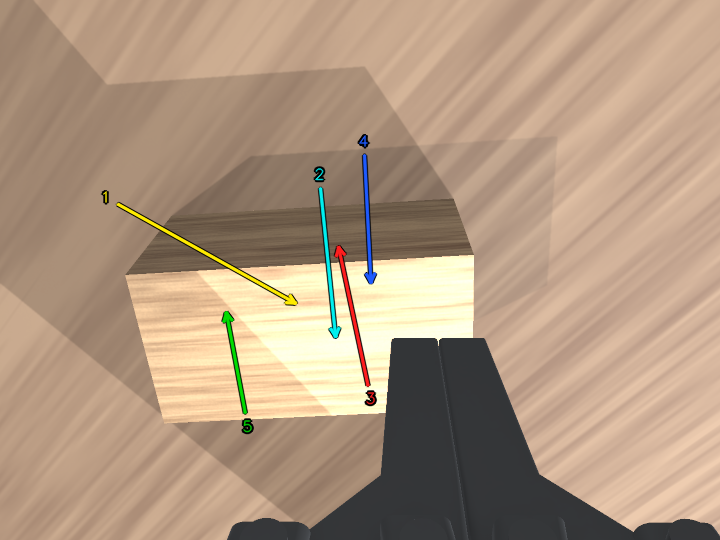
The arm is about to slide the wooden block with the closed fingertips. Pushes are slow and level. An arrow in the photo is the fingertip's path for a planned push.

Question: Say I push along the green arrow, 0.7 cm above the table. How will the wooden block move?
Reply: It slides, and turns clockwise by about 20° (seen from above).
